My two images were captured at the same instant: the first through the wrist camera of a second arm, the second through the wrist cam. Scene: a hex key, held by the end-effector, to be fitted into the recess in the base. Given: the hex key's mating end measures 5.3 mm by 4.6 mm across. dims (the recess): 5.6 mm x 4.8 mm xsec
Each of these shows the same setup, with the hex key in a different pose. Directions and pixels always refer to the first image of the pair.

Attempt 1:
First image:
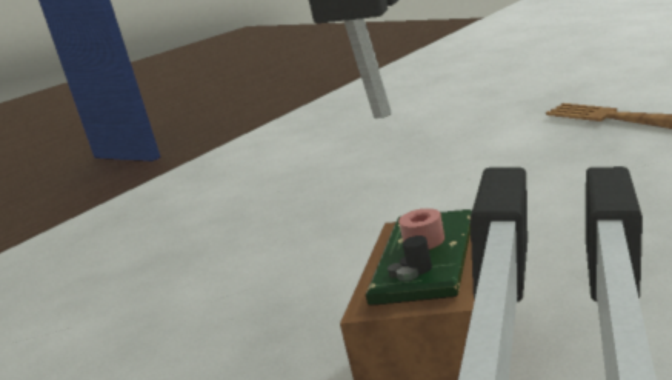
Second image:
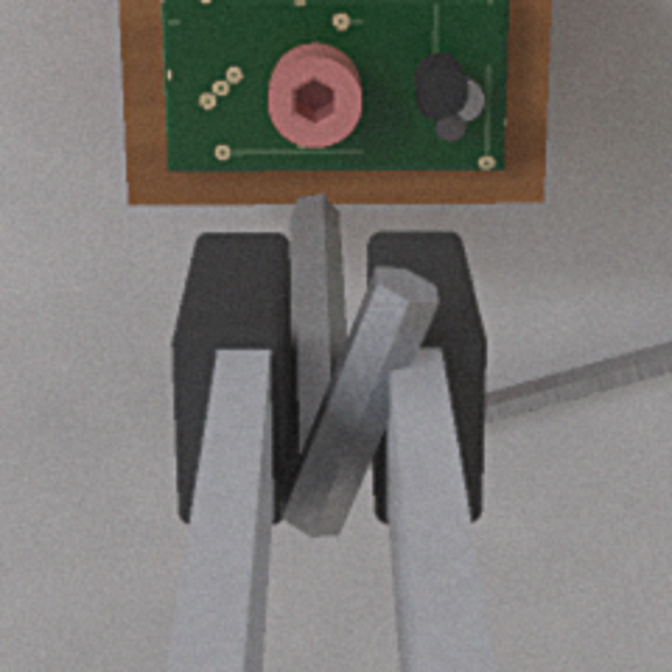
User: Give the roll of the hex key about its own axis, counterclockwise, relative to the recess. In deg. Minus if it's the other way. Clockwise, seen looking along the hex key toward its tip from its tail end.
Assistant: -20
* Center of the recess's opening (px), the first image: [419, 217]
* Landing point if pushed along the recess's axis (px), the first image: [403, 219]

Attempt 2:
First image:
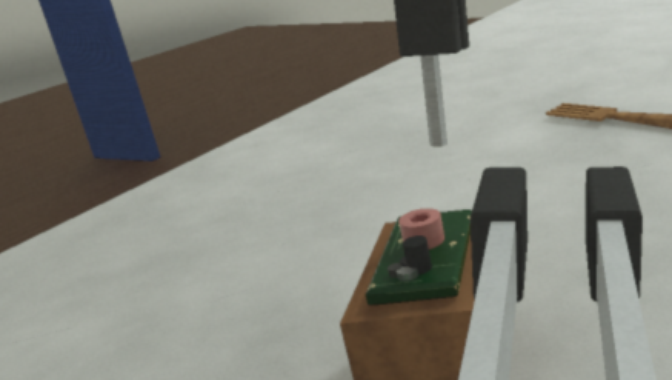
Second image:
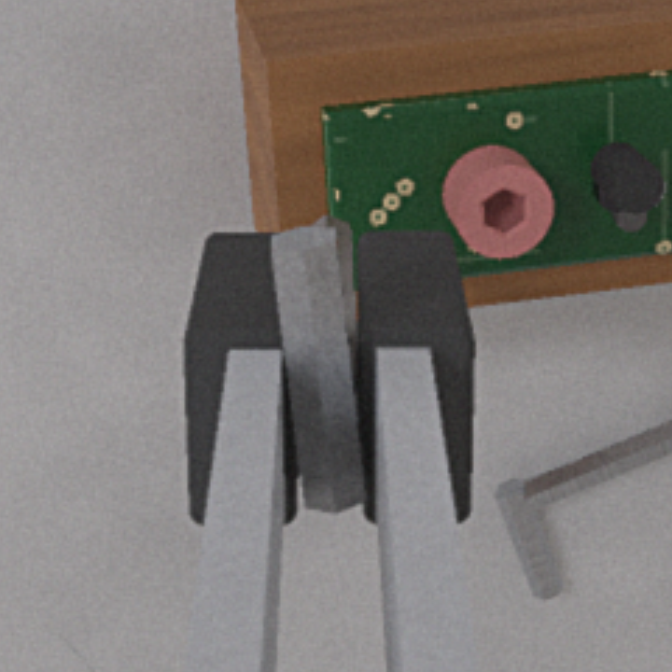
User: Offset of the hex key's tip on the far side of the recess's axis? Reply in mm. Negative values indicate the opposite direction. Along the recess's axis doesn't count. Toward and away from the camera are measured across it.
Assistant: 20.8
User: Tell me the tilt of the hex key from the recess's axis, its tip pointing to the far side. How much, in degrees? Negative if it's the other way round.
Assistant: -8
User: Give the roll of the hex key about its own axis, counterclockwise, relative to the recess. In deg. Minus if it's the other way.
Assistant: 3
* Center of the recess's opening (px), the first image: [419, 217]
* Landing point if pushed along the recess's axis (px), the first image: [445, 183]

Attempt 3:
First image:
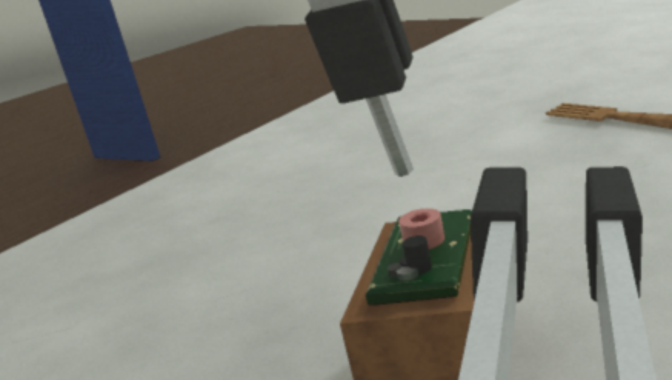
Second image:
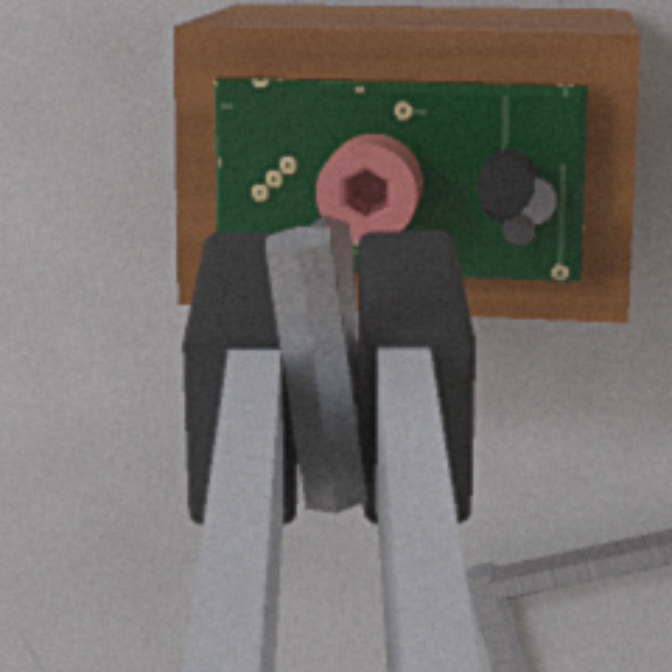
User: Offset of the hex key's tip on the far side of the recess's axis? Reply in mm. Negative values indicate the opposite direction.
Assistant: 2.7
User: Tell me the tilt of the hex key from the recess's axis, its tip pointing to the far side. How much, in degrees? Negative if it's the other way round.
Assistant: 7
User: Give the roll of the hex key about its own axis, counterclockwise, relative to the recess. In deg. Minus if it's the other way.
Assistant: 7
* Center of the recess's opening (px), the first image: [419, 217]
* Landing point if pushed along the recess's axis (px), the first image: [412, 214]

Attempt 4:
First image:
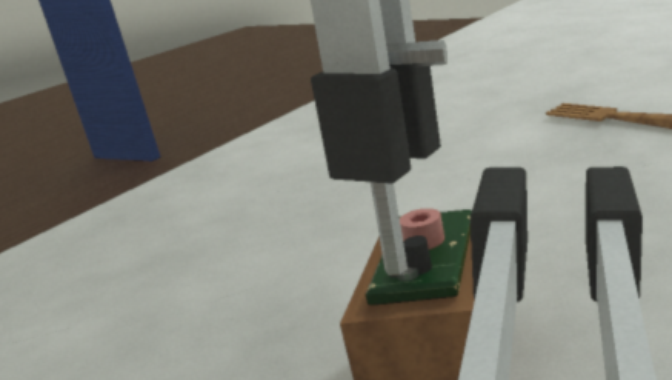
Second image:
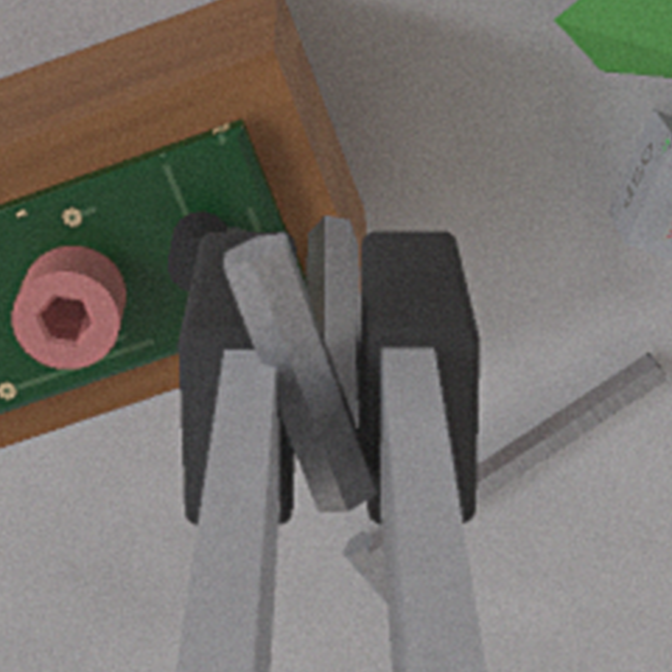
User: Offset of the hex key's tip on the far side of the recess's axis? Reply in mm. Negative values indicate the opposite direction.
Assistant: -29.0
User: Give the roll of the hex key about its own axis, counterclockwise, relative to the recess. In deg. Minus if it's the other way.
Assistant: -1
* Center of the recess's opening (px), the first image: [419, 217]
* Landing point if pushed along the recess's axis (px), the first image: [397, 273]

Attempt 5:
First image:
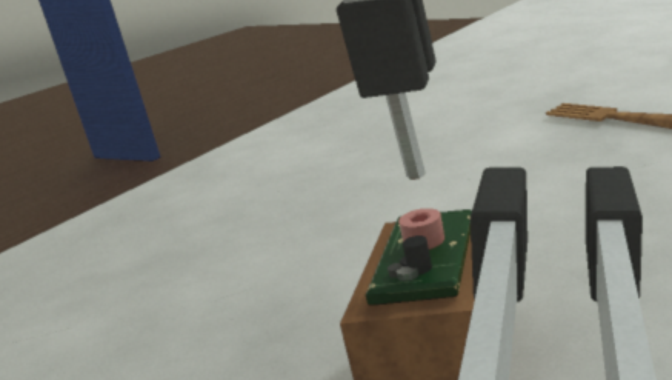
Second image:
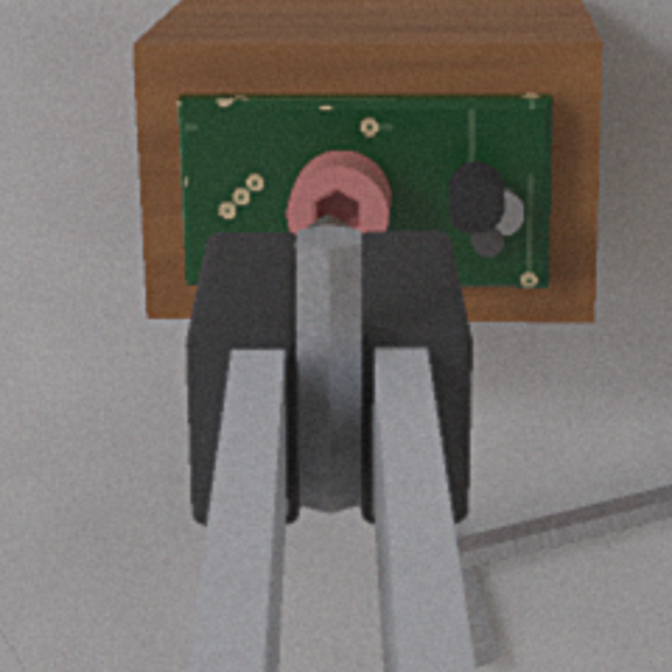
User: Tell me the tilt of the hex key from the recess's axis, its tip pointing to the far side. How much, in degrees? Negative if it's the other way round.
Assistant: 4
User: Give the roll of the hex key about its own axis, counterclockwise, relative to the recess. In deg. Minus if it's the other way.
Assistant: -1
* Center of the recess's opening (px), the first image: [419, 217]
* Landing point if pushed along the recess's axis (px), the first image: [423, 216]

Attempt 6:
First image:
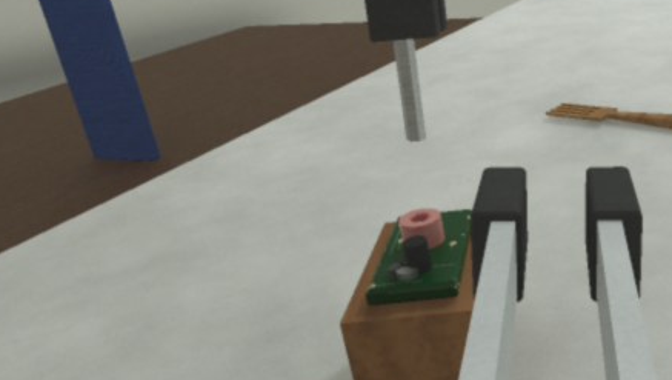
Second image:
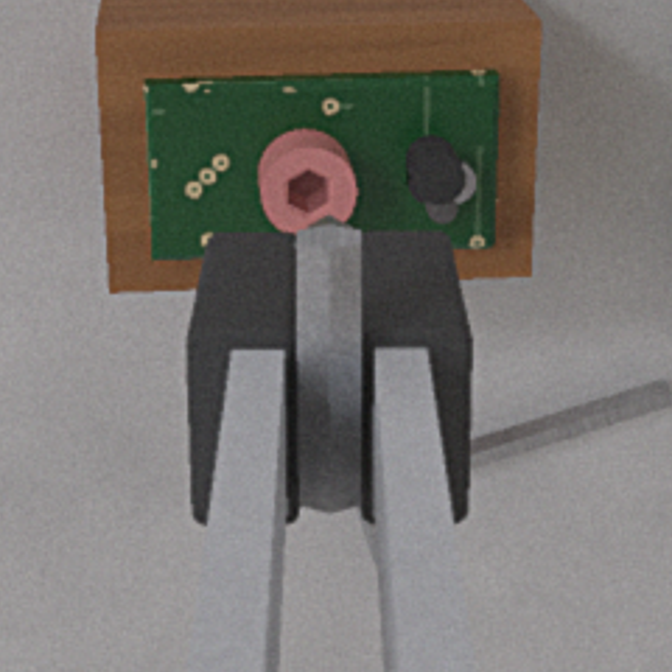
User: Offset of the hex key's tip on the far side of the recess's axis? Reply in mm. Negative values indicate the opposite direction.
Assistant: -1.0
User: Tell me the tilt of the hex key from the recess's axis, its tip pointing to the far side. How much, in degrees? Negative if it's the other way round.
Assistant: -5
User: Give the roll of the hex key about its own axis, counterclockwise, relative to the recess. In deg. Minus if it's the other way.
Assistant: 0
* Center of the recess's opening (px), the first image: [419, 217]
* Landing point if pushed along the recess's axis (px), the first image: [430, 216]
